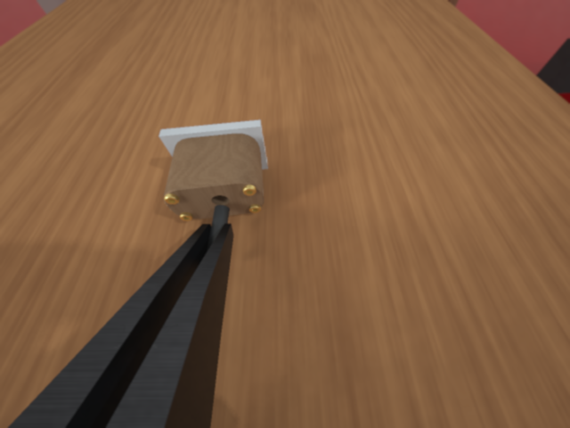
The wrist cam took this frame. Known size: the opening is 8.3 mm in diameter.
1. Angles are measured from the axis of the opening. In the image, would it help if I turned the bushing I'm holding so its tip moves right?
No
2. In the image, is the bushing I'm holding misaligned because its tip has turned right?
Yes
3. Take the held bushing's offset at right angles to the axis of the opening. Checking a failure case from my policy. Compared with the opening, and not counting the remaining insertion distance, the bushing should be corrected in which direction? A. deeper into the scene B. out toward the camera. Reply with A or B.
B
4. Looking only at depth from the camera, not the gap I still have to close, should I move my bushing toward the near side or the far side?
Toward the near side.
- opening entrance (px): (220, 200)
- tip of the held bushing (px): (222, 208)
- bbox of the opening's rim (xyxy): [211, 195, 229, 205]
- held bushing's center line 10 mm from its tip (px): (219, 227)
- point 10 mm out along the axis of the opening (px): (219, 218)
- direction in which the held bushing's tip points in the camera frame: [0.00, -0.89, 0.46]
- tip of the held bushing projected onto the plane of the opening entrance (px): (222, 204)
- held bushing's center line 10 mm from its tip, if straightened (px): (221, 226)
